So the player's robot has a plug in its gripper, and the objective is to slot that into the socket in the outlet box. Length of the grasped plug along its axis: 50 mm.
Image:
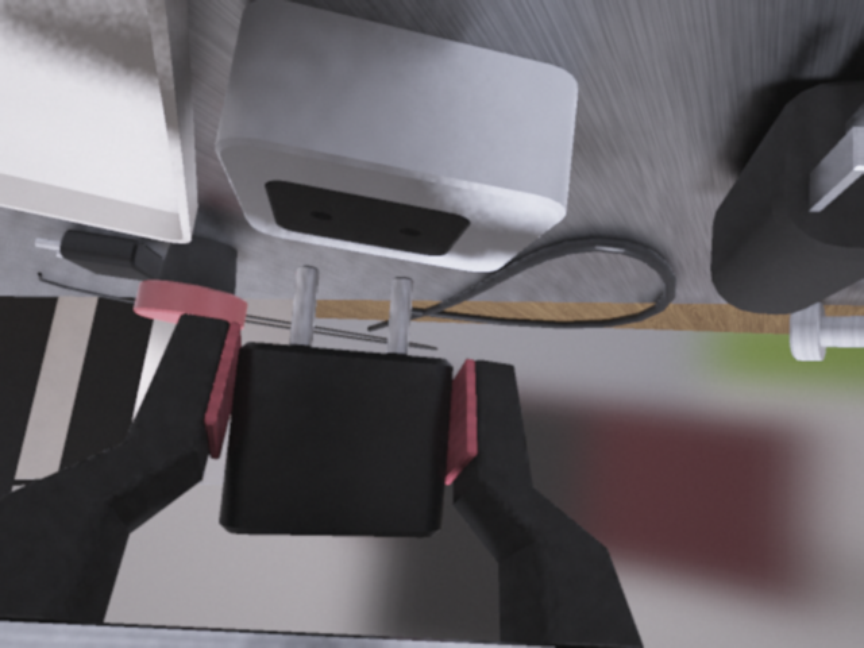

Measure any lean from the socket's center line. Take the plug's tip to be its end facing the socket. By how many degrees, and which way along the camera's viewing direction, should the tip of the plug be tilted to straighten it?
2° away from the camera
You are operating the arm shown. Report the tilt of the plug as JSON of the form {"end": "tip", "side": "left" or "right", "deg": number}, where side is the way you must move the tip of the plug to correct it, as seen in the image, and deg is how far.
{"end": "tip", "side": "right", "deg": 4}
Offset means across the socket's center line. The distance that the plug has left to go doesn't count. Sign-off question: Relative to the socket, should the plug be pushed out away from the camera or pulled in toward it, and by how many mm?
Out away from the camera, 4 mm
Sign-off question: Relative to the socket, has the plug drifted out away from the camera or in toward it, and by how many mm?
In toward the camera, 4 mm
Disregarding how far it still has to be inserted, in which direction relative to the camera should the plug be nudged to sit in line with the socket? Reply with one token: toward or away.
away
